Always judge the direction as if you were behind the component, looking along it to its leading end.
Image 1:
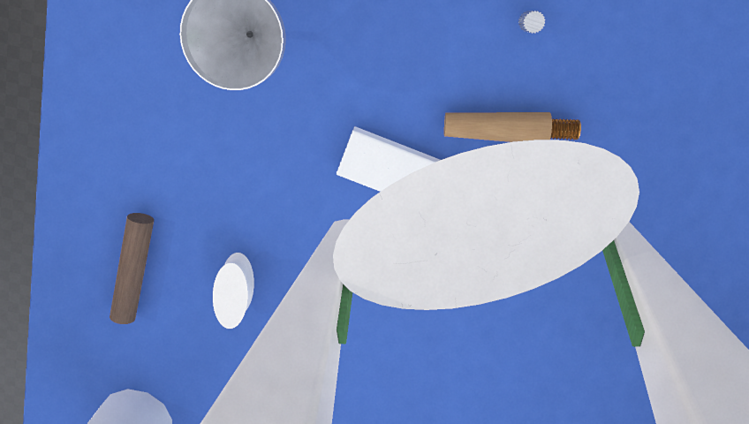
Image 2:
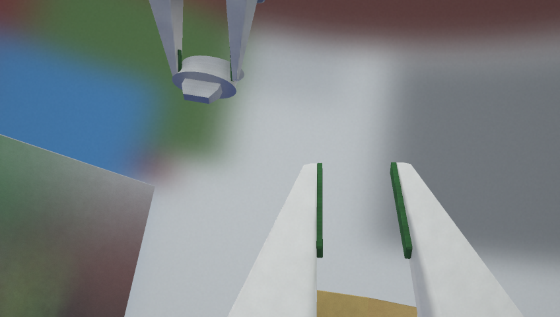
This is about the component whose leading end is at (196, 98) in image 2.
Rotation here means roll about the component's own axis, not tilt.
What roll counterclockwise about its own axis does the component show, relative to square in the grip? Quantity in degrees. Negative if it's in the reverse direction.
16
